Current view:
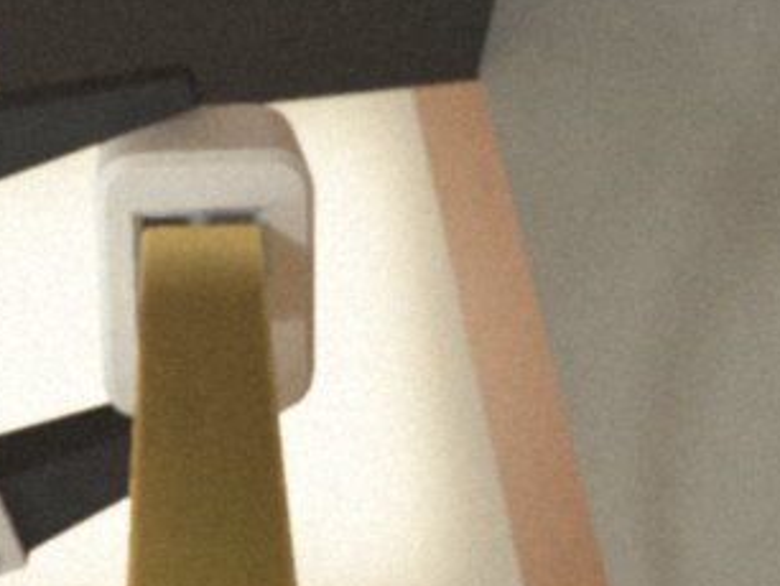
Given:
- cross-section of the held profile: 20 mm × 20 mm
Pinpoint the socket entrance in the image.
[201, 273]
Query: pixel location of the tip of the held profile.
[202, 278]
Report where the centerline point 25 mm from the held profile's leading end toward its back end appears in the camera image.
[204, 355]
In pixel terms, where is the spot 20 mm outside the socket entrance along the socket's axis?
[206, 315]
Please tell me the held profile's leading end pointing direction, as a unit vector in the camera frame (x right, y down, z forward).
[0.02, -0.47, 0.88]
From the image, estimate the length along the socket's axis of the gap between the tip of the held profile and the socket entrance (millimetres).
2.6
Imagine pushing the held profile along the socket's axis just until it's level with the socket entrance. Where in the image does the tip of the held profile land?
[201, 273]
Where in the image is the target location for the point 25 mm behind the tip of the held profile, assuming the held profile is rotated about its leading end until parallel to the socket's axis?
[208, 332]
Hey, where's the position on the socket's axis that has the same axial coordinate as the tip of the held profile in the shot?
[202, 278]
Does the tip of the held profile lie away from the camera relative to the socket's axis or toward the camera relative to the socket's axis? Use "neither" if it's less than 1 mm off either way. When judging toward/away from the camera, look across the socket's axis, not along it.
neither
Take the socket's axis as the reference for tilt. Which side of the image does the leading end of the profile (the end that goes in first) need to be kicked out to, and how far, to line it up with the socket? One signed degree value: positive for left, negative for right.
3°
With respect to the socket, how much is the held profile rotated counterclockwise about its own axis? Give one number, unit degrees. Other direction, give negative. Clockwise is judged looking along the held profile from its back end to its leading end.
0
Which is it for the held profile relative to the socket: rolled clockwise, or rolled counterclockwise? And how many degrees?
0 deg
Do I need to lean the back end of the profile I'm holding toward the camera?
Yes.
